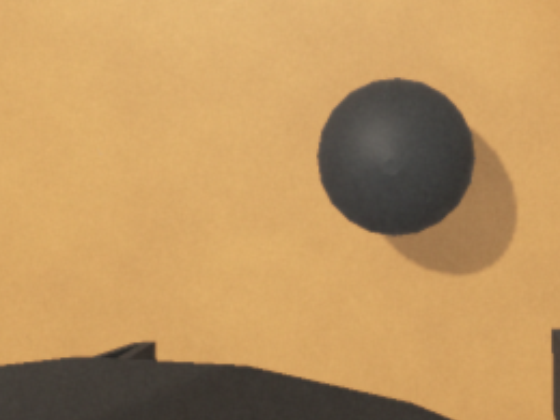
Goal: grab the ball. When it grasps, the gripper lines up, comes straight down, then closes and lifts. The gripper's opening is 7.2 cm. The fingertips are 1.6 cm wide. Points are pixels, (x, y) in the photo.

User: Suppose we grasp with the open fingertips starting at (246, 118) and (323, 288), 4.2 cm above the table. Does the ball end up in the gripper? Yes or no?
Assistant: No
